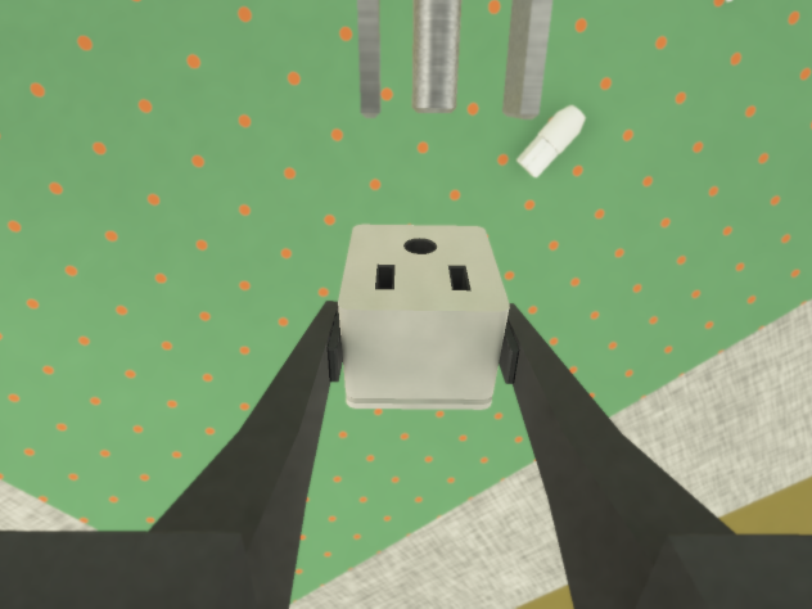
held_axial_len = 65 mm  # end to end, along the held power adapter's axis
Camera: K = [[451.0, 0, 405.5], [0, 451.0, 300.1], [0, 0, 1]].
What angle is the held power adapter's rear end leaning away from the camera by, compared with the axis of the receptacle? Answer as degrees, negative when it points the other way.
11
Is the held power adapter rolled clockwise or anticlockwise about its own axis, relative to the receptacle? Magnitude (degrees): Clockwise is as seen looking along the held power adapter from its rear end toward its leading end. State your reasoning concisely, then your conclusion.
Across its leading end, its midline runs from (365, 114) to (512, 115)
Matched to the receptacle, that would run from (365, 114) to (513, 115)
So it's rolled about 2° anticlockwise
Answer: 2° anticlockwise
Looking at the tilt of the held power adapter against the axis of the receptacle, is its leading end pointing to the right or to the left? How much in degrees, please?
1° right
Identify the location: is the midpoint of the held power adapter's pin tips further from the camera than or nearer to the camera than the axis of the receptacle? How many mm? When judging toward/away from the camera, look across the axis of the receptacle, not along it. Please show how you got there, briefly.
Leading end at (439, 114), receptacle at (421, 261)
Gap along the axis ≈ 31.1 mm
Pushed straight in, it lands at (425, 354)
Its miss has a component of 90.9 px nearer to the camera
Scale that way ≈ 3.67 px/mm
Offset = 90.9 / 3.67 = 24.8 mm
Answer: 24.8 mm nearer
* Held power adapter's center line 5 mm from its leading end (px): (441, 55)
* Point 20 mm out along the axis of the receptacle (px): (426, 150)
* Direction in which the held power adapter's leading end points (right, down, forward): [-0.01, 0.91, 0.41]
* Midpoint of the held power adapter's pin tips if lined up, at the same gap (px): (429, 71)
